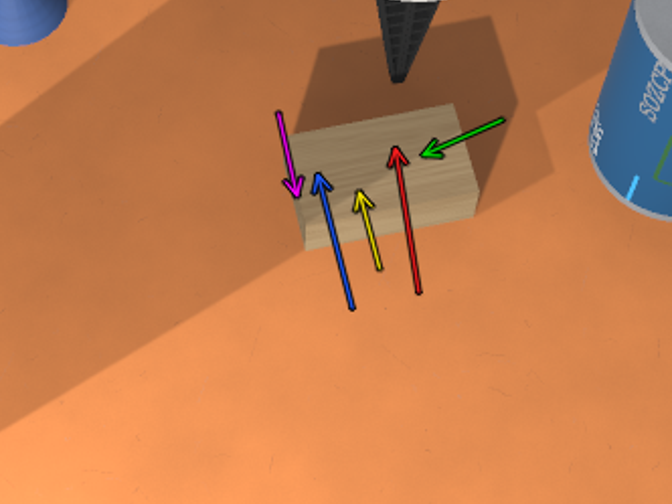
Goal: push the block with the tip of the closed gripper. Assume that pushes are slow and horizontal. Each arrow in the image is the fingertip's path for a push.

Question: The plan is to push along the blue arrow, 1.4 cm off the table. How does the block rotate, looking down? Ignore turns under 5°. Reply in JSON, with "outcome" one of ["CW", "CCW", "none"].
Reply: {"outcome": "CW"}
